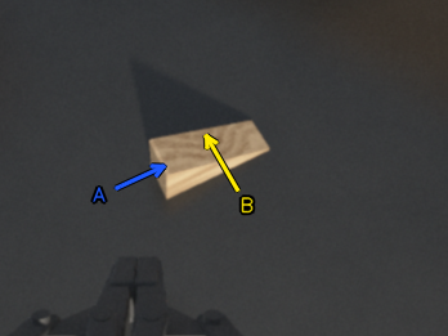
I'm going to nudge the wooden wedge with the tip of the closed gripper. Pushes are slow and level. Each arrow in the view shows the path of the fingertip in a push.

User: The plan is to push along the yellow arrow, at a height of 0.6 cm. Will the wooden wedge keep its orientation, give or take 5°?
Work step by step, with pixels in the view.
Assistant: The push goes from (237, 190) to (206, 136).
In the view, it goes mostly up.
The center of mass is at (197, 157). Projected to the push's height, it's at (196, 162).
The push's line passes right of the center of mass.
Pushing up, right of the center of mass, turns it counterclockwise.
Answer: No.
